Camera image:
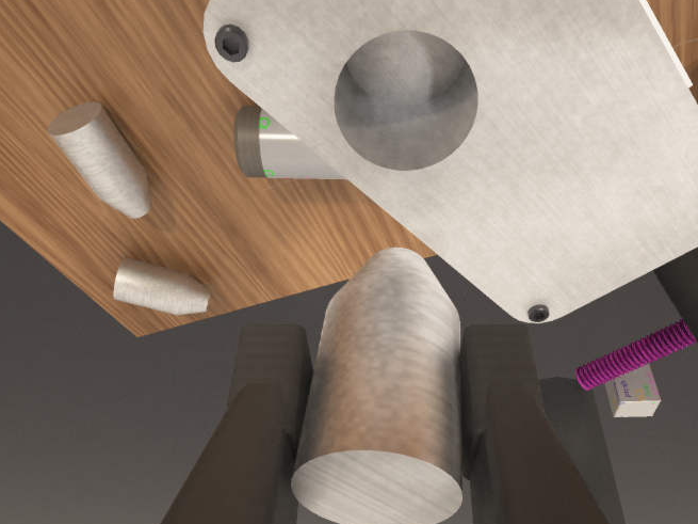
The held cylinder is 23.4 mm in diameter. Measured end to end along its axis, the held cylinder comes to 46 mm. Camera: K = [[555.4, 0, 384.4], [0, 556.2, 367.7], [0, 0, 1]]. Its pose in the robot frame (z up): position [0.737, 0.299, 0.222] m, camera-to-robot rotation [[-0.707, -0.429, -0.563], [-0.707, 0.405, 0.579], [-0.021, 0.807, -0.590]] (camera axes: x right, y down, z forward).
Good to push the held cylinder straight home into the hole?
No. Swing the held cylinder's back end 3 degrees to the right and 3 degrees further from the camera, pivoting on its tip. Shift the held cylinder 1.3 mm to the right and 25.1 mm nearer to the camera. Then guide it straight in.

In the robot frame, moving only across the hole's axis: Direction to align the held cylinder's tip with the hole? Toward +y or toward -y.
-y

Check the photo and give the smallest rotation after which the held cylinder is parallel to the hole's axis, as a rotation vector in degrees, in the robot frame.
[0, -5, 0]

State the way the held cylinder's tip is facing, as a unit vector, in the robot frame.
[-0.08, 0.00, -1.00]

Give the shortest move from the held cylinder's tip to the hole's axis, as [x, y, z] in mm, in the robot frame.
[17.2, -18.3, 0.0]

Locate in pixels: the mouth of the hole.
(405,107)

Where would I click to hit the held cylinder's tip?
(397,272)

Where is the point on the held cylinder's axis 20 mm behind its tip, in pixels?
(389,352)

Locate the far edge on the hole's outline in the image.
(405,170)

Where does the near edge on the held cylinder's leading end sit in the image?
(397,247)

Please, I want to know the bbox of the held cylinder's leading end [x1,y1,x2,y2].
[366, 247, 429, 296]

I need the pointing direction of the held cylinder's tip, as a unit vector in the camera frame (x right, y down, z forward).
[0.08, -0.77, 0.63]

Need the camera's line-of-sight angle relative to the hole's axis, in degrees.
29

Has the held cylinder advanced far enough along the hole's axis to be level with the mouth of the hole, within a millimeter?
No

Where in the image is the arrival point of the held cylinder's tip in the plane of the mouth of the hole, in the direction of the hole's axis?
(397,227)

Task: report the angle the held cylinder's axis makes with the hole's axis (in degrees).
5
